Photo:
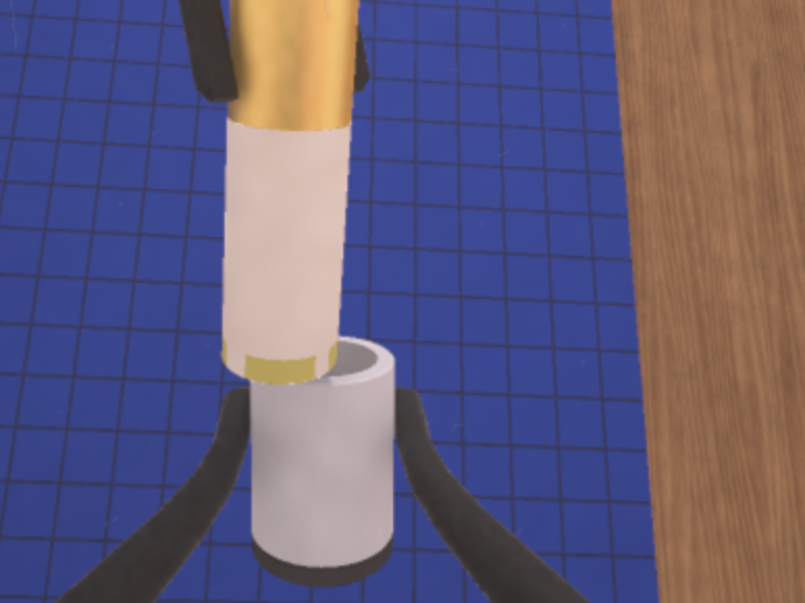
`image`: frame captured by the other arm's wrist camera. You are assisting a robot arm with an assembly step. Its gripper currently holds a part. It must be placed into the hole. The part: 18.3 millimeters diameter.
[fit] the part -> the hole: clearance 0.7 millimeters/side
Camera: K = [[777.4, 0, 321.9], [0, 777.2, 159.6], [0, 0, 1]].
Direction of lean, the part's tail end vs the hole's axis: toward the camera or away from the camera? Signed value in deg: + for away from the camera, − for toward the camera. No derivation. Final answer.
-9
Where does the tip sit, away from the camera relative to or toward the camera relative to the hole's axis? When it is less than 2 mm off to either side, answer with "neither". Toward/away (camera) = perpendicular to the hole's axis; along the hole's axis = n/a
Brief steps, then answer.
Tip at (279, 356), hole at (322, 356)
Gap along the axis ≈ 4.5 mm
Pushed straight in, it lands at (279, 384)
Its miss has a component of 26.8 px toward the camera
Scale that way ≈ 2.08 px/mm
Offset = 26.8 / 2.08 = 12.9 mm
Final answer: Toward
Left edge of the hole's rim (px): (267, 357)
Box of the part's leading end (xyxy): [222, 330, 335, 386]
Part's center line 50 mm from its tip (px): (292, 43)
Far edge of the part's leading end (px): (281, 330)
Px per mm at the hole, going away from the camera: 1.9
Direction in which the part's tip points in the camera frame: [-0.05, 0.97, 0.25]
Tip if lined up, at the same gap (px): (322, 331)
